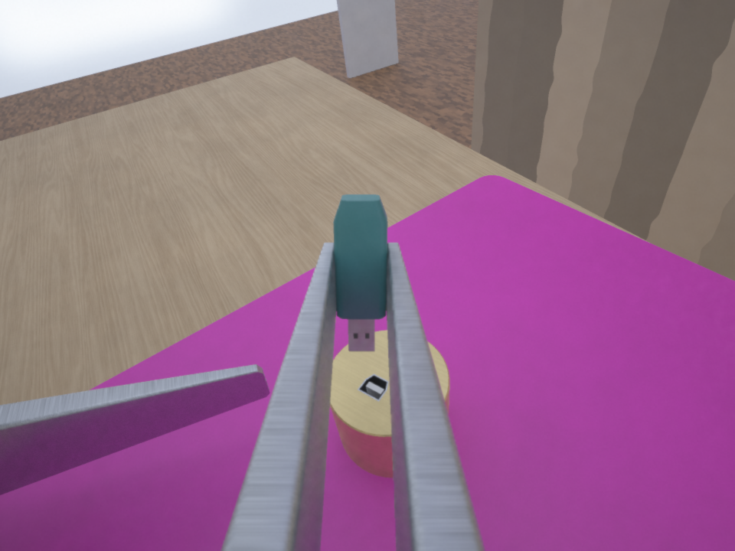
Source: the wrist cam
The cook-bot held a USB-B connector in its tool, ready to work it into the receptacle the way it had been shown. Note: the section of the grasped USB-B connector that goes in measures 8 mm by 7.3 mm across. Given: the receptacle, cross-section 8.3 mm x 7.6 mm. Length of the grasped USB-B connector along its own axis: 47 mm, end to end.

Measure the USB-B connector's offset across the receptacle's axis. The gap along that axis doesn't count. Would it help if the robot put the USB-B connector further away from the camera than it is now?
Yes
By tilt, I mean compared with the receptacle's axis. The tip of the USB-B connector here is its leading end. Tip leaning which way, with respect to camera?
Toward the camera.
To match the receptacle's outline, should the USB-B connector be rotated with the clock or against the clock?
with
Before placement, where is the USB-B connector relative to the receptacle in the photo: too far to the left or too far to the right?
It's too far to the left.
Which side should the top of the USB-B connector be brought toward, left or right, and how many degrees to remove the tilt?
Left, 9°
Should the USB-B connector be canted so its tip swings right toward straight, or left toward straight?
Right
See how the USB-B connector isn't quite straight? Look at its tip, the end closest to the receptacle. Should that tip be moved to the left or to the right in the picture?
Right
